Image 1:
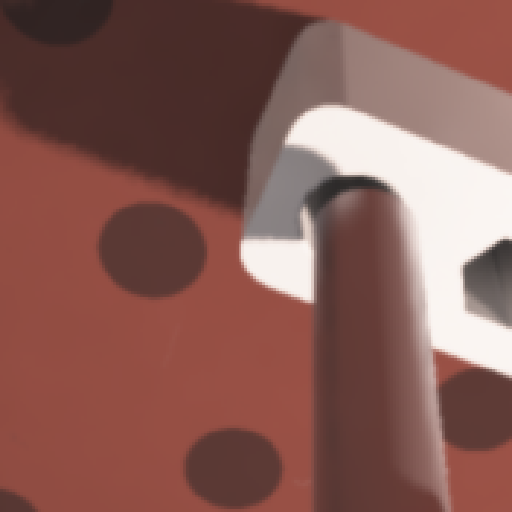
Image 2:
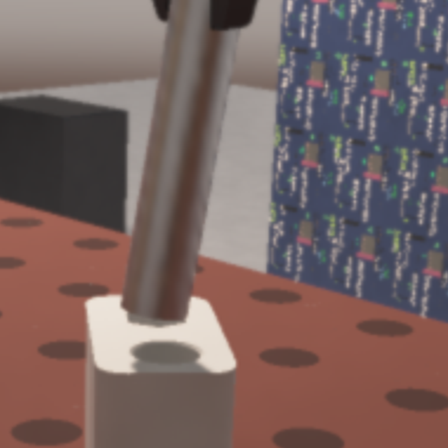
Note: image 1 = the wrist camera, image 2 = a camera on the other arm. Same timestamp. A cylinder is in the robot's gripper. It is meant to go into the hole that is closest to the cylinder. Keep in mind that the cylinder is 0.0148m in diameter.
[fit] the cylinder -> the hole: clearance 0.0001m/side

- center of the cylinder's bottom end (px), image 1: x=365, y=233
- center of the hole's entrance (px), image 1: x=352, y=223
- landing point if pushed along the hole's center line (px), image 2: x=152, y=351
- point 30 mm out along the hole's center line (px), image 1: x=358, y=324
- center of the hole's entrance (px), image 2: x=166, y=352
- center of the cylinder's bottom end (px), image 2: x=153, y=311
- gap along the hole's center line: 0.91 cm
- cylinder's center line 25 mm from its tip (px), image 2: x=173, y=197
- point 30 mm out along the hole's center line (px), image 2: x=171, y=216
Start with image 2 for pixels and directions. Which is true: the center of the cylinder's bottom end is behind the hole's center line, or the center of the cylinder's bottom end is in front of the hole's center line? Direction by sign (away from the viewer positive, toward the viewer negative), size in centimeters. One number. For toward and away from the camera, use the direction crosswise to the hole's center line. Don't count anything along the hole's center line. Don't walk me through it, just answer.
0.00
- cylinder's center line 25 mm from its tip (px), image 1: x=372, y=348
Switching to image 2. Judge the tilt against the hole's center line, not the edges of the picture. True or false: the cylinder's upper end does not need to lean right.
true
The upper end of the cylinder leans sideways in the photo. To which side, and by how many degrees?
Right, 8°
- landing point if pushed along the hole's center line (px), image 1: x=363, y=206
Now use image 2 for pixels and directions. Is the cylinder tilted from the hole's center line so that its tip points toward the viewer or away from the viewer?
toward
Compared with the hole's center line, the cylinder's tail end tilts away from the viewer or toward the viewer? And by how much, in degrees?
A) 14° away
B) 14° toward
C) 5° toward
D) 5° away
D
